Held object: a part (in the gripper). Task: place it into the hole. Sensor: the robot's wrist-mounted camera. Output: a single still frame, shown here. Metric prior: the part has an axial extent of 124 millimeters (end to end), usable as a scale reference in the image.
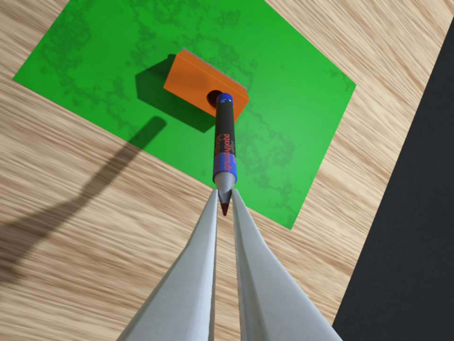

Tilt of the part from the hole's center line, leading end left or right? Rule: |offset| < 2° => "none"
none
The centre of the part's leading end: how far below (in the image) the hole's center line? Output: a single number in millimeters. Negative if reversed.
-8.9
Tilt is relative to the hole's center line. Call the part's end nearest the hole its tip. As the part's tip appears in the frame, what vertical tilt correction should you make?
Tip tilted down
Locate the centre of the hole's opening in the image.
(216, 100)
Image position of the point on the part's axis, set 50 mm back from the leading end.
(224, 131)
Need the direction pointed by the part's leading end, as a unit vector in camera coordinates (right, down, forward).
[0.00, -0.72, 0.69]
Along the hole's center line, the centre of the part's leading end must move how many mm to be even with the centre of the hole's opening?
Unclear at this size: probably 27 to 52 mm. A closer look would help.
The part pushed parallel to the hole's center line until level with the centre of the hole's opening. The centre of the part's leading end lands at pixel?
(224, 91)
